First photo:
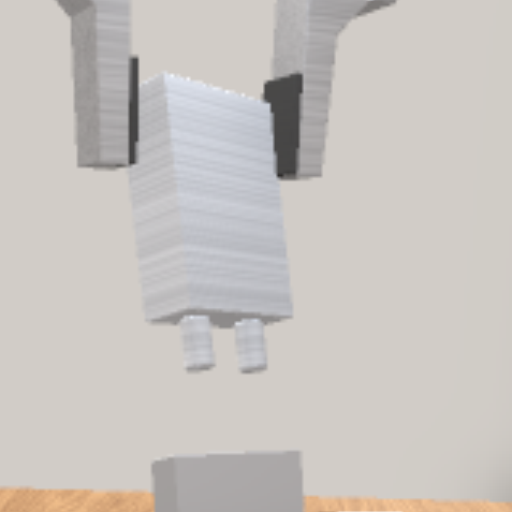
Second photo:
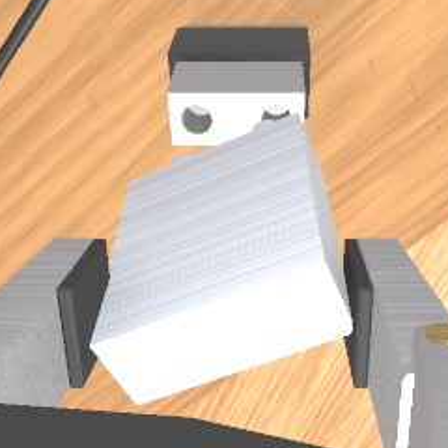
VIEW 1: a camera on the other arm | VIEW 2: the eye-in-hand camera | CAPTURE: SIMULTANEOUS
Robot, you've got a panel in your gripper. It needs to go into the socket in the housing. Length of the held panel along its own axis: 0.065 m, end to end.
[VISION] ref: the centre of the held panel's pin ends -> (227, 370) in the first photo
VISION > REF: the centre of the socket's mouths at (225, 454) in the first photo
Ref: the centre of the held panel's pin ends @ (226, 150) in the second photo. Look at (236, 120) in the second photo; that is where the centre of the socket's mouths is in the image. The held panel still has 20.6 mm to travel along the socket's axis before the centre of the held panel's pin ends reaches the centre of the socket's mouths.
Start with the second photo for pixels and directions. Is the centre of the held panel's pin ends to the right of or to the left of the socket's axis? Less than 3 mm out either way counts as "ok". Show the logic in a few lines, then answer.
Leading end at (226, 150), socket at (236, 120)
Gap along the axis ≈ 20.6 mm
Pushed straight in, it lands at (231, 114)
Its miss has a component of 5.8 px to the left
Scale that way ≈ 3.95 px/mm
Offset = 5.8 / 3.95 = 1.5 mm
So: ok
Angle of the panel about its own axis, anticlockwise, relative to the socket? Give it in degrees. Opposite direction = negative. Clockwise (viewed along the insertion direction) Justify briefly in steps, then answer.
Across its leading end, its midline runs from (173, 172) to (282, 127)
Matched to the socket, that would run from (166, 151) to (286, 149)
So it's rolled about 23° anticlockwise
So: 23
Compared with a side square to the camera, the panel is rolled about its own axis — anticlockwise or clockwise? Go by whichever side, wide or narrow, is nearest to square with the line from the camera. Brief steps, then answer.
Across its leading end, its midline runs from (173, 172) to (282, 127)
Square to the camera, that would run from (166, 148) to (286, 152)
So it's rolled about 26° anticlockwise
So: Anticlockwise
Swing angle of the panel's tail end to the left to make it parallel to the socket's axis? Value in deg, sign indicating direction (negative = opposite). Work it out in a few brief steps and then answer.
Leading end at (226, 150)
50 mm back along its center line: (224, 281)
If it were straight, that would be at (210, 279)
The difference has a component of 13.7 px to the right
At about 5.84 px/mm, that's 13.7 / 5.84 = 2.3 mm
Its tail end leans asin(2.3 / 50) = 3° that way, so its leading end points to the left
So: 3
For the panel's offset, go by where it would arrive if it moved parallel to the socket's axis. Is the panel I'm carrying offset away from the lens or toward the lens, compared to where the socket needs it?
It's offset toward the lens.
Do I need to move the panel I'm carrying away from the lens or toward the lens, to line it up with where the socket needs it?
I need to move it away from the lens.
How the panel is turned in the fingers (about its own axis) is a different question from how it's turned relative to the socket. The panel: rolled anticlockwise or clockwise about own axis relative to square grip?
Anticlockwise
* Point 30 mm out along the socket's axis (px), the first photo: (217, 332)
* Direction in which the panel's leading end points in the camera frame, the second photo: [-0.05, -0.63, 0.78]
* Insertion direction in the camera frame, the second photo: [0.00, -0.62, 0.78]
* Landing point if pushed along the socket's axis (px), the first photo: (233, 454)
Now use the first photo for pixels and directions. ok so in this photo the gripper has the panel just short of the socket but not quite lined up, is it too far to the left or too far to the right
too far to the right
